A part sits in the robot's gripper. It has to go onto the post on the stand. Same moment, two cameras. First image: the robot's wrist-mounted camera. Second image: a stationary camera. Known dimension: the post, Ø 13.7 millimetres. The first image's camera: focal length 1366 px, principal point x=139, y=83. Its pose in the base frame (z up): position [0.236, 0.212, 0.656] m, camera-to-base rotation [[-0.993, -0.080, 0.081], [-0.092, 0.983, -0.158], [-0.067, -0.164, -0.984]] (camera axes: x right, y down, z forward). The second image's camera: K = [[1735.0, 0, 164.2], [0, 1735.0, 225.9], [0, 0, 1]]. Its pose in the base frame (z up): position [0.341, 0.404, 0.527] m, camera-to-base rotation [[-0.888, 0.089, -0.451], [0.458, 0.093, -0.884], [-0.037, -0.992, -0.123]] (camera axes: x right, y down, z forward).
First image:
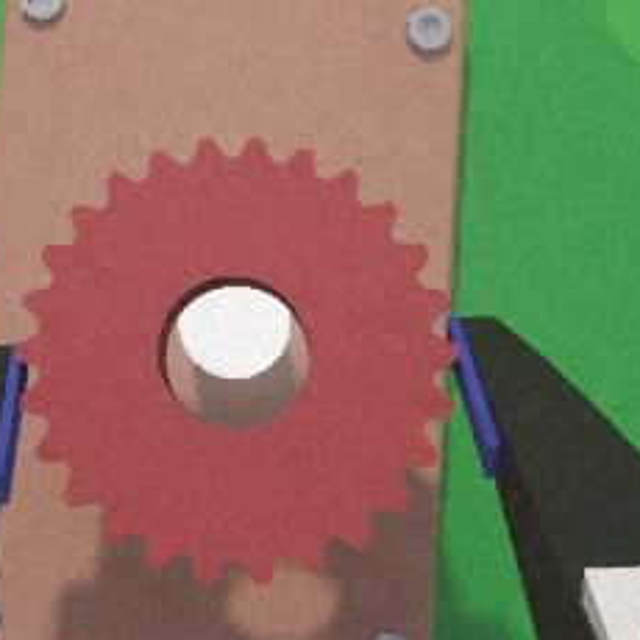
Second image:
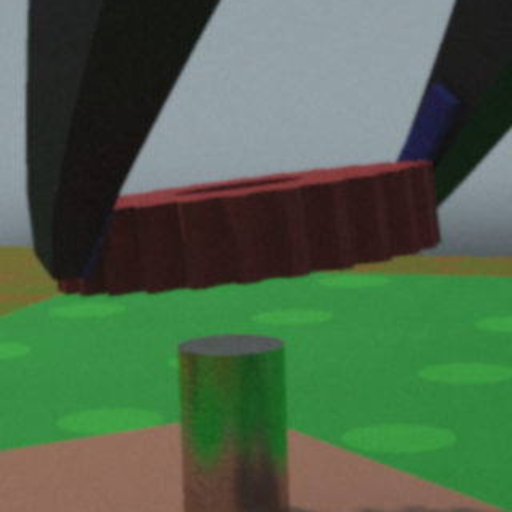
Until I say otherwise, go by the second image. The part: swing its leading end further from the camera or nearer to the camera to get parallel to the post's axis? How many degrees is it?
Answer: Further, 3°
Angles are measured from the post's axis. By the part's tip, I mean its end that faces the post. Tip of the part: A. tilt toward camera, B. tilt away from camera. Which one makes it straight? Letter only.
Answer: B
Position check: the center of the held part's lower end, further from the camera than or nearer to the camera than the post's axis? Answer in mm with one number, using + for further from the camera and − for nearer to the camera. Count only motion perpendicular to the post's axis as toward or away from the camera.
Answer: -3
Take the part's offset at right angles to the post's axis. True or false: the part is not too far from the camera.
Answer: True
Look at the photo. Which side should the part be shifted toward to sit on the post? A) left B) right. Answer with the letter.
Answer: A
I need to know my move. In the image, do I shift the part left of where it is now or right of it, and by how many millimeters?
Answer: Left of it, 3 mm
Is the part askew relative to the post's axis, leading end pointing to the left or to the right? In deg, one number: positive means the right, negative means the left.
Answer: 6
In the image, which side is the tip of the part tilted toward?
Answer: Right
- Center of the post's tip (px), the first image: x=234, y=321
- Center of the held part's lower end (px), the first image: x=236, y=358
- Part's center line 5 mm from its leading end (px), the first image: x=234, y=355
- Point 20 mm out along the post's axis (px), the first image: x=234, y=322
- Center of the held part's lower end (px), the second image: x=248, y=265
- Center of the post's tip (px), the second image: x=231, y=344
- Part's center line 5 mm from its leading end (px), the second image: x=243, y=225
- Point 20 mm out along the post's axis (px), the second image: x=225, y=188
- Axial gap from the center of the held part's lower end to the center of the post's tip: 11 mm
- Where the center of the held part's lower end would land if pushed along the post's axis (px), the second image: x=251, y=348
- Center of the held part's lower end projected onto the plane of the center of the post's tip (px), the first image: x=236, y=355
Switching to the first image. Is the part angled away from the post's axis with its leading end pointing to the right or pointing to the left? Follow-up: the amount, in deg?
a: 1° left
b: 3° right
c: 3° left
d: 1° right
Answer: b
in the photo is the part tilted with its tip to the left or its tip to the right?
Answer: right
